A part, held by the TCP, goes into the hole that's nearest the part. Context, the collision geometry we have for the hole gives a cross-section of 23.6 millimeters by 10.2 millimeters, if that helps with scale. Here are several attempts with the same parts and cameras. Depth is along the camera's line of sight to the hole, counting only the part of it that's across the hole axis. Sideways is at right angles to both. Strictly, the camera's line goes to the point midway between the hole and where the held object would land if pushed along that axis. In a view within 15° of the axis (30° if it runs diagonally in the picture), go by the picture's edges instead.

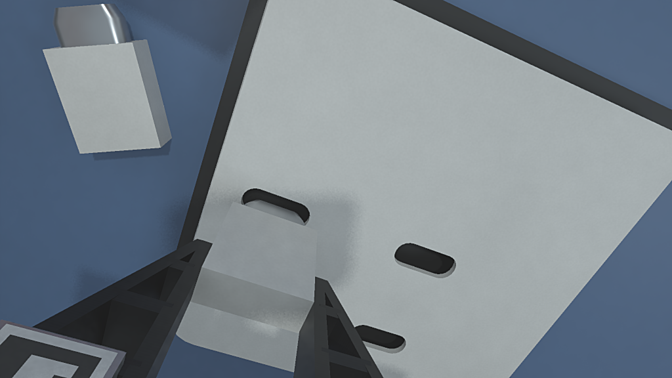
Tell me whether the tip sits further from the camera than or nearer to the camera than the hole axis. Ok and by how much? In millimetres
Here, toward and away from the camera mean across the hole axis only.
0 mm
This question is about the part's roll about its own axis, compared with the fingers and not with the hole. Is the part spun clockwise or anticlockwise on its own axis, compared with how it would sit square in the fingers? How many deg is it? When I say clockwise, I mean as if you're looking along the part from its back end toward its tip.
0.0°
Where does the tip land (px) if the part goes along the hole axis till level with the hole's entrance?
(275, 209)

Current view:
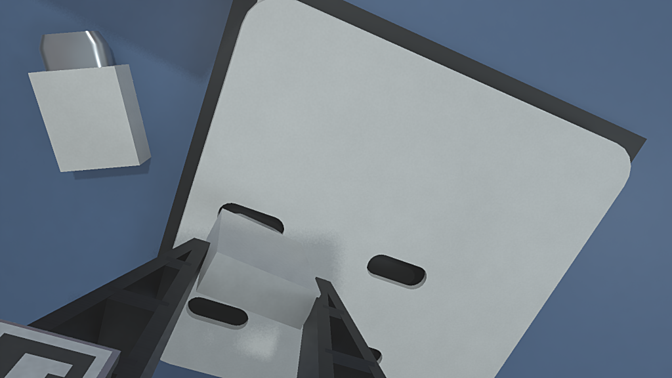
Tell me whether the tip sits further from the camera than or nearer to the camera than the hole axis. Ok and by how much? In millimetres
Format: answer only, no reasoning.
Nearer, 2 mm
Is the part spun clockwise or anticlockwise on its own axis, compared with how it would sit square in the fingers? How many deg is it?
Clockwise, 7.8°
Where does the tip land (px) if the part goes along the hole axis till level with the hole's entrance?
(256, 219)

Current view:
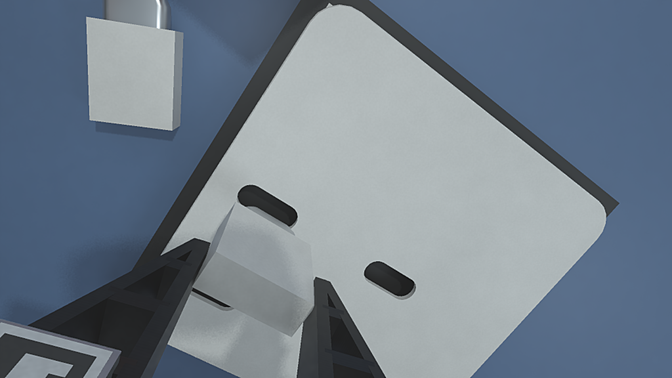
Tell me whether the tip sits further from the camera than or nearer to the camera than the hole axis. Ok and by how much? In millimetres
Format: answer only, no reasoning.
0 mm
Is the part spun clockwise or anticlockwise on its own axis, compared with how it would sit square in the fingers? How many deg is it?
Clockwise, 13.0°
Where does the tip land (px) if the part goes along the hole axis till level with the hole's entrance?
(269, 209)

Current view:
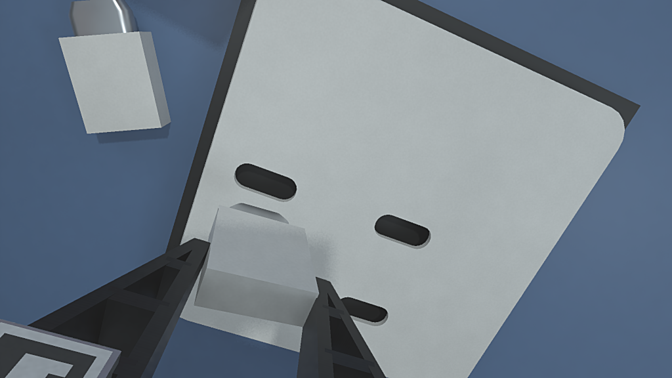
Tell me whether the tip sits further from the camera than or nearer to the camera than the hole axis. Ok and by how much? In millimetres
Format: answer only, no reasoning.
Further, 4 mm
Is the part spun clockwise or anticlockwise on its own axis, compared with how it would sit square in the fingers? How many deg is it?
0.0°
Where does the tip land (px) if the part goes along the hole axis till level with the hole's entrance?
(264, 194)
